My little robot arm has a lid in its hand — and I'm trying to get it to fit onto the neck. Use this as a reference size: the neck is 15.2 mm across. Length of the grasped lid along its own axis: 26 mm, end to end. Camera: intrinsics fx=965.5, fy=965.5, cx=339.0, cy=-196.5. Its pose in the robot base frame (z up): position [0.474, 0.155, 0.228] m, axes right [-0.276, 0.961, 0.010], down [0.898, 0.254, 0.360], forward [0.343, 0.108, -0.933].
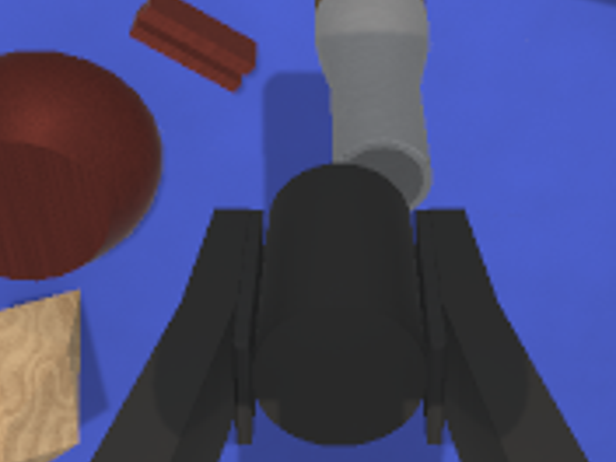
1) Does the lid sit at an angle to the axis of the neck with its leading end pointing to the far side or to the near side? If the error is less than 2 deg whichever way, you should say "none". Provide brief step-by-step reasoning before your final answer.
Leading end at (339, 223)
20 mm back along its center line: (339, 335)
If it were straight, that would be at (341, 347)
The difference has a component of 11.2 px to the near side
At about 5.94 px/mm, that's 11.2 / 5.94 = 1.9 mm
Its back end leans asin(1.9 / 20) = 5° that way, so its leading end points to the far side
So: Far side
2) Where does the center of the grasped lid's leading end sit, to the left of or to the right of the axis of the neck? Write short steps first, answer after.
Leading end at (339, 223), neck at (382, 181)
Gap along the axis ≈ 7.9 mm
Pushed straight on, it lands at (338, 183)
Its miss has a component of 43.3 px left
Scale that way ≈ 6.63 px/mm
Offset = 43.3 / 6.63 = 6.5 mm
So: Left
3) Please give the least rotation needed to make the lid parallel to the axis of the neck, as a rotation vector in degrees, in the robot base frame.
[-2, 5, 0]
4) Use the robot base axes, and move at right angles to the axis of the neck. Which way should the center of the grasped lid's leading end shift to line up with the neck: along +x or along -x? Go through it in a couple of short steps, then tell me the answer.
Move right ≈ 6.5 mm, along [-0.32, 0.95, 0.00]
Move to the far side ≈ -0.1 mm, along [0.95, 0.32, 0.00]
x: 6.5 × -0.32 + -0.1 × 0.95 = -2.2 mm
So: -x
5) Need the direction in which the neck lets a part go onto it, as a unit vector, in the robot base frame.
[0.00, 0.00, -1.00]
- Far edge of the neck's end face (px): (383, 220)
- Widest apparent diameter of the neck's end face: 100 px
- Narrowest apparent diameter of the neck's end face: 79 px
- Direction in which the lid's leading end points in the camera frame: [0.00, -0.27, 0.96]
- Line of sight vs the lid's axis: 39 deg
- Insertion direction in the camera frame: [-0.01, -0.36, 0.93]
